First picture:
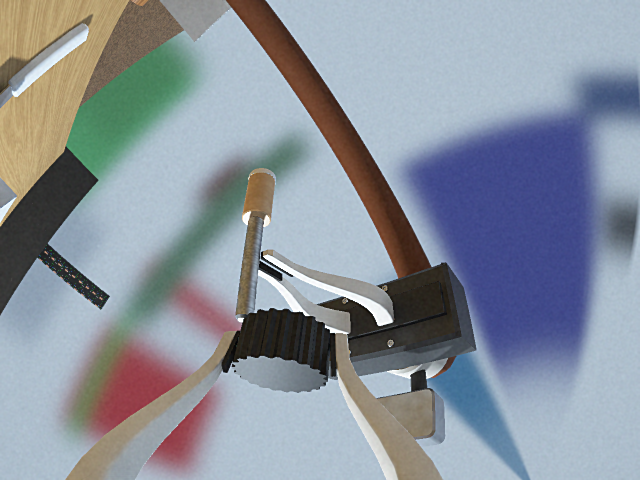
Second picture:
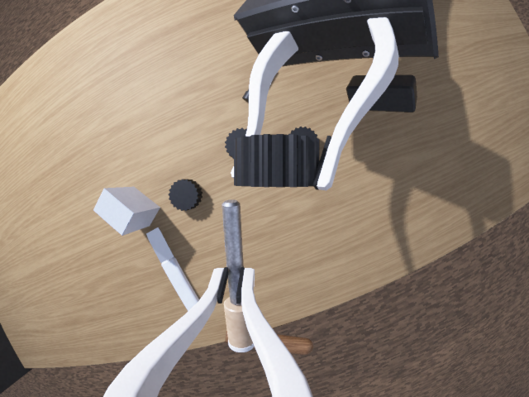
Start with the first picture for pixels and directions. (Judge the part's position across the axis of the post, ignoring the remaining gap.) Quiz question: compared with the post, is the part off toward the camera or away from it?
Toward it
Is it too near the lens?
Yes
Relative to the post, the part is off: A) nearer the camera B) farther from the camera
A
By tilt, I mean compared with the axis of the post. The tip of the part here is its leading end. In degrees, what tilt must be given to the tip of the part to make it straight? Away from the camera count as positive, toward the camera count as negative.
-8°
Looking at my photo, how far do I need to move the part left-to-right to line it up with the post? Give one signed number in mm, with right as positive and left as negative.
-17.6 mm
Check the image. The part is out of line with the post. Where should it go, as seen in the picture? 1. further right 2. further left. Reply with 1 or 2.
2
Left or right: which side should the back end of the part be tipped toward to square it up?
Right
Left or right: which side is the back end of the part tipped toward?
Left
